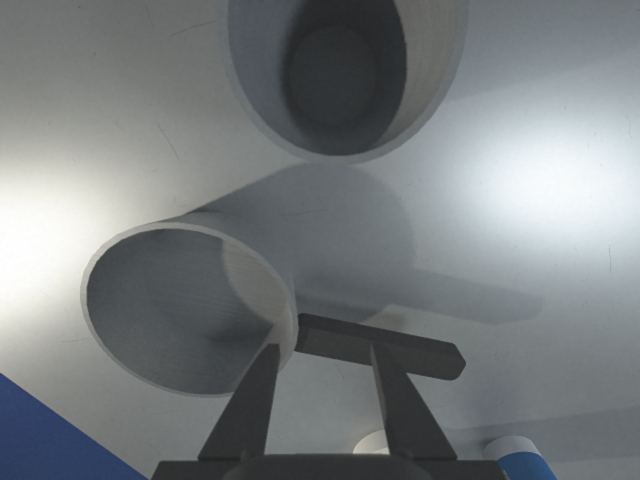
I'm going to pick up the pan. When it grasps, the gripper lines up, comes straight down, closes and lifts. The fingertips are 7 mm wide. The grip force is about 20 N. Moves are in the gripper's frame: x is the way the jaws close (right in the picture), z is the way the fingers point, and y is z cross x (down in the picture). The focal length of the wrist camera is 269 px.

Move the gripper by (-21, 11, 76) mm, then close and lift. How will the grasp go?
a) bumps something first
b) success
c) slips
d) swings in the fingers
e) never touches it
d

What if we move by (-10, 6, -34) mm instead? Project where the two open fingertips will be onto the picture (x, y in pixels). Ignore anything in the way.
(232, 446) and (354, 445)

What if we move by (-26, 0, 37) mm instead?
(242, 298) and (311, 297)

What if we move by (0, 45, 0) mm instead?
(286, 420) and (365, 420)

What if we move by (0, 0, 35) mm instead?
(289, 299) and (359, 299)

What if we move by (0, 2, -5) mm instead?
(278, 361) and (372, 360)

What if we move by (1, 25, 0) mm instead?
(286, 390) and (370, 390)

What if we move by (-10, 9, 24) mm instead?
(268, 326) and (341, 325)

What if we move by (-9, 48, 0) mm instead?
(268, 425) and (346, 424)
